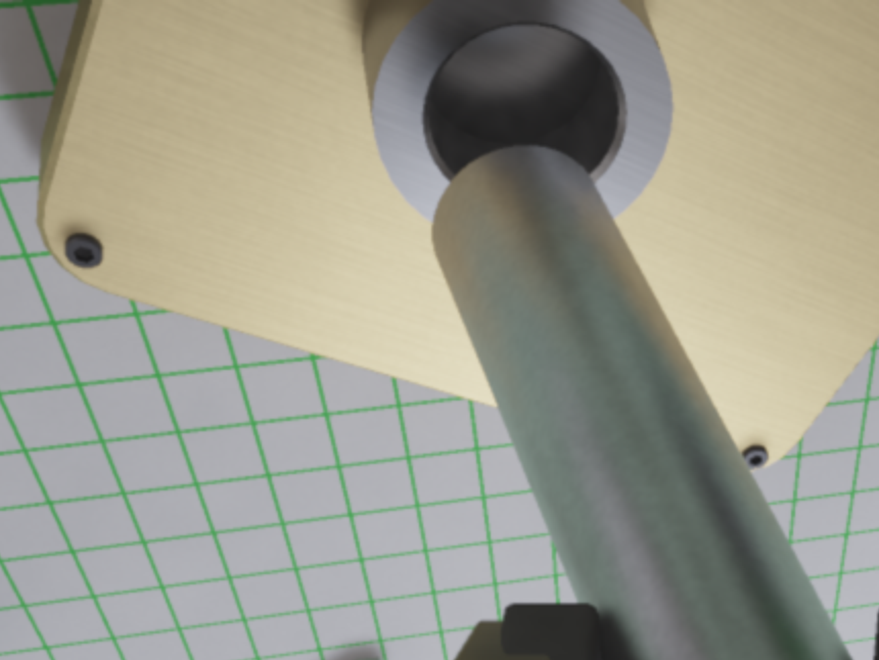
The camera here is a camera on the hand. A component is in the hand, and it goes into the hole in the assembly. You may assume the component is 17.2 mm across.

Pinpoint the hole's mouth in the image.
(526, 121)
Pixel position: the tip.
(518, 227)
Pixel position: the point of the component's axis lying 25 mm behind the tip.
(593, 385)
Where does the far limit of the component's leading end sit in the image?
(537, 298)
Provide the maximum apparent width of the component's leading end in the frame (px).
175
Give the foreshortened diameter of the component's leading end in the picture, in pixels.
152
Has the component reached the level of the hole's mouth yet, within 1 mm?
no
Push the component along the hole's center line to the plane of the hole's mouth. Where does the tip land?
(503, 162)
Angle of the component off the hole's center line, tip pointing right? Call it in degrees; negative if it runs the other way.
-7
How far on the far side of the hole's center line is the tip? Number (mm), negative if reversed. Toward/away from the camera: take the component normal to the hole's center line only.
4
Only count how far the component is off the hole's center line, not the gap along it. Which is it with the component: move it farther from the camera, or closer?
Move it closer to the camera, 4 mm.
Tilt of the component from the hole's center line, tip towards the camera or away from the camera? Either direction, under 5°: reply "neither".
neither
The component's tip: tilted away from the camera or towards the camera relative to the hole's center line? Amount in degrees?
1° away
